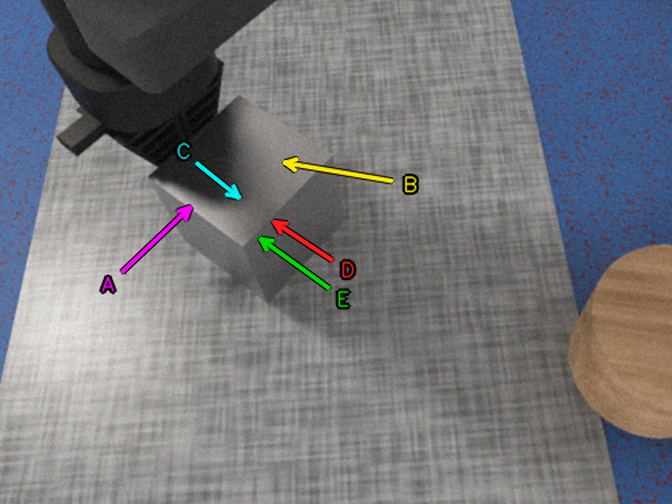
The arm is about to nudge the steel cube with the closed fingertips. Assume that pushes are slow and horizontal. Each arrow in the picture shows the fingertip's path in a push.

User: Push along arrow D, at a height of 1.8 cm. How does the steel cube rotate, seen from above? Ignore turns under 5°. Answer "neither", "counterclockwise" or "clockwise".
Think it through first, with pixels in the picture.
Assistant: The push goes from [331, 259] to [274, 222].
In the picture, it goes mostly left.
The center of mass is at [253, 200]. Projected to the push's height, it's at [257, 212].
The push's line passes through the center of mass.
Pushing left, through the center of mass, slides it with almost no turn.
Answer: neither
